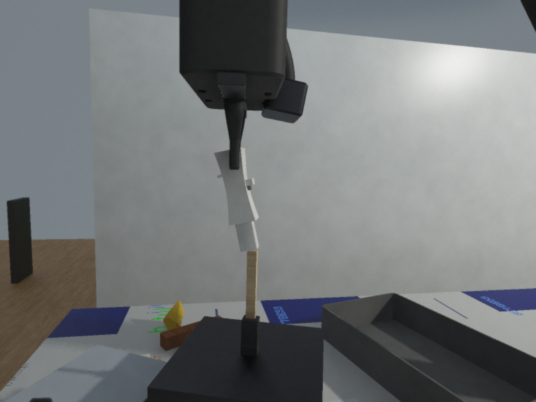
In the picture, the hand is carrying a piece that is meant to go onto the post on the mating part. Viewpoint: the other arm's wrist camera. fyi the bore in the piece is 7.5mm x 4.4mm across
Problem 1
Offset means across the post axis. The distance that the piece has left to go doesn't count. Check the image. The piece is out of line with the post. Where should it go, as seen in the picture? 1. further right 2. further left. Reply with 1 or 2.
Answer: 1
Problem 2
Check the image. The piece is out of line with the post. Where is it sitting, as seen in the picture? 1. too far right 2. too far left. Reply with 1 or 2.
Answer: 2
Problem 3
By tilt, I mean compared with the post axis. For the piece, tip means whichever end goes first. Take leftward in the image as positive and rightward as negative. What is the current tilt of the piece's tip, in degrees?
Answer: -12.7°
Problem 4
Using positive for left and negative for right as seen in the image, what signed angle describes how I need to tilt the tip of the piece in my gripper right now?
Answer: 12.7°
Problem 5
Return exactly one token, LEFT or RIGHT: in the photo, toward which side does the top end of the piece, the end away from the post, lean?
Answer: LEFT
